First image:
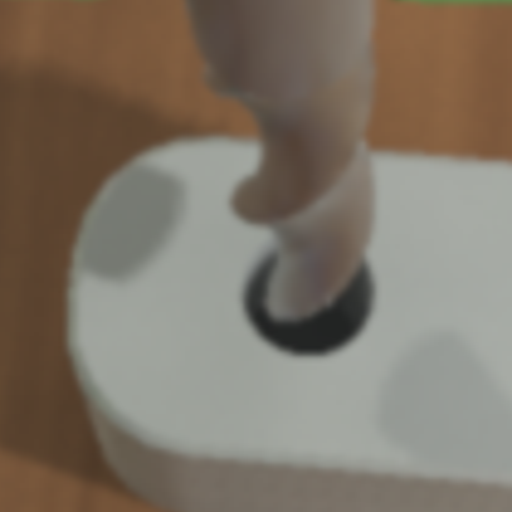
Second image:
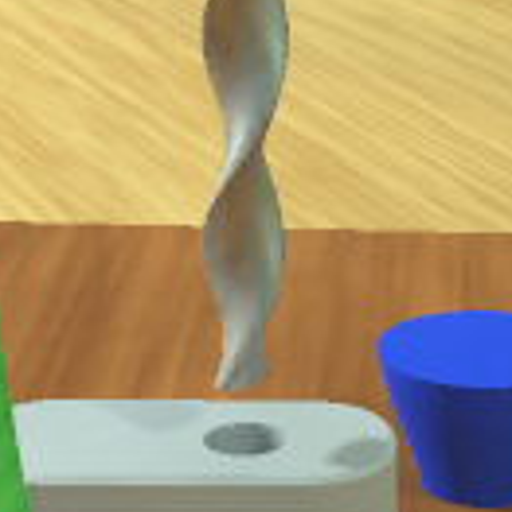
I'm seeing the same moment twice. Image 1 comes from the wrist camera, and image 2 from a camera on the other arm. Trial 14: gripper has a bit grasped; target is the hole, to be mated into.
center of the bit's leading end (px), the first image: [311, 264]
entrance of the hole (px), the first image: [308, 290]
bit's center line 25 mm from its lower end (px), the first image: [299, 165]
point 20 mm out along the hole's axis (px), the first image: [316, 224]
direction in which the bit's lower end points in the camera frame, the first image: [0.06, 0.39, 0.92]
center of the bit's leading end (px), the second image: [241, 378]
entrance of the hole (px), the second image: [245, 439]
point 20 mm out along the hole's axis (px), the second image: [236, 292]
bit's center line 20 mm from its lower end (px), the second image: [243, 227]
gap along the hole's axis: 8.4 mm
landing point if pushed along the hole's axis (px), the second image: [245, 439]
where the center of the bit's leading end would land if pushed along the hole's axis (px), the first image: [308, 290]

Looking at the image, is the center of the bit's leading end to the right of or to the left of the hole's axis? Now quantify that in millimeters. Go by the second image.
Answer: 0.0 mm

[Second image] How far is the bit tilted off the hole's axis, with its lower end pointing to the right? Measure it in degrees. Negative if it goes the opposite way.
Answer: -3.5

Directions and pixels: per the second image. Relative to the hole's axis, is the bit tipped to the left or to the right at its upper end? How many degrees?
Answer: 3.5 degrees right

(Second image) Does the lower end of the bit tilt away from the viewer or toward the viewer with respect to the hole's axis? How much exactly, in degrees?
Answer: 1.0 degrees away
